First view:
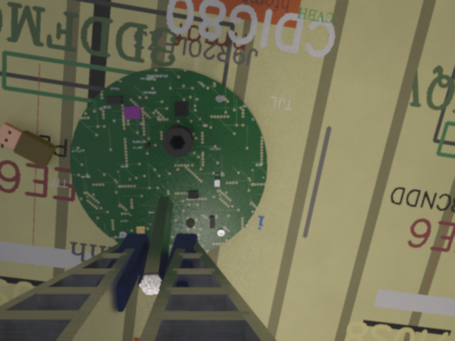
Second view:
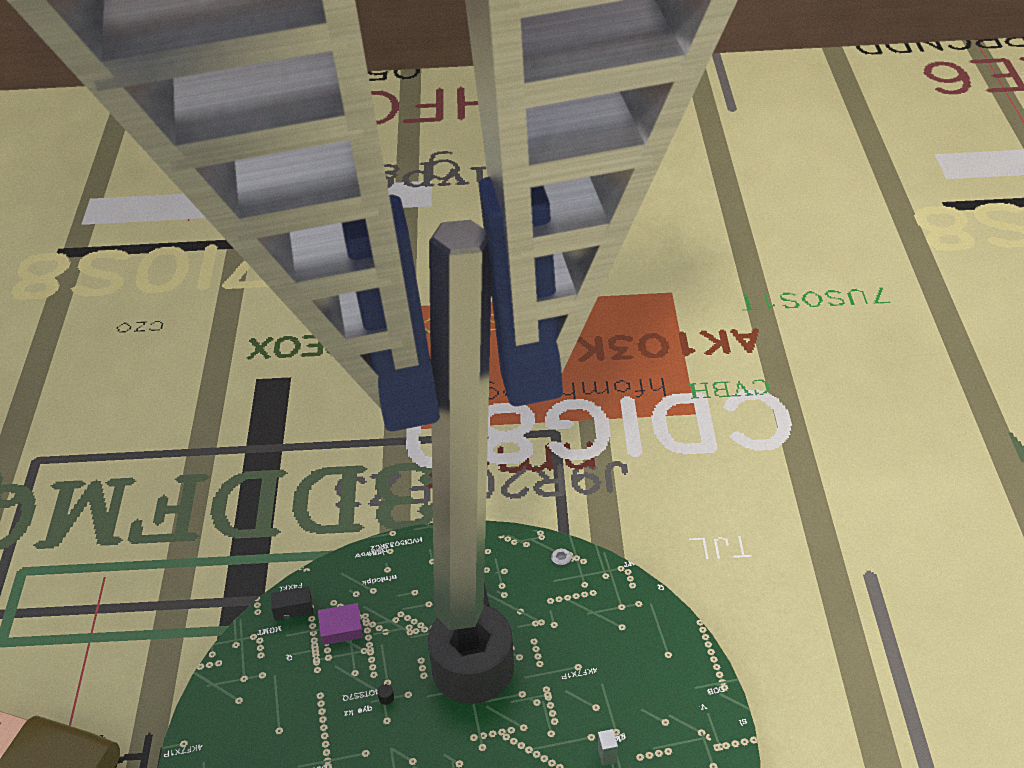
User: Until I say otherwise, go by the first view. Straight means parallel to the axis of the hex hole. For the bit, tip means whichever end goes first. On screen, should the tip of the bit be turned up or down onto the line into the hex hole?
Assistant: up
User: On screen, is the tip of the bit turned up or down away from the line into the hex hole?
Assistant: down
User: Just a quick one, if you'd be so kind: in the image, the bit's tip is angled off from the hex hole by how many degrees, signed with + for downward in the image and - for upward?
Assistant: +2°
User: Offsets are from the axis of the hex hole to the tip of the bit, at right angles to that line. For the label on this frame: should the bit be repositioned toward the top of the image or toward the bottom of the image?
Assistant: Top
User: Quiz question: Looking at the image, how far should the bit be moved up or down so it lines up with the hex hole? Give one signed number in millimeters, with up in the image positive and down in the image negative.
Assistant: +23.0 mm
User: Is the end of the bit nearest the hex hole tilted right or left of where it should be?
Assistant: left
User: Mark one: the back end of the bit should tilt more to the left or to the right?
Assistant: left
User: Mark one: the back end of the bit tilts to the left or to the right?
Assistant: right
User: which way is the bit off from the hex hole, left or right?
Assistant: left
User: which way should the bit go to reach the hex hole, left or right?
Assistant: right
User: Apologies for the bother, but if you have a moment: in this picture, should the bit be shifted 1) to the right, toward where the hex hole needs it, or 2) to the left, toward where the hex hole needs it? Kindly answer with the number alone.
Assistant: 1
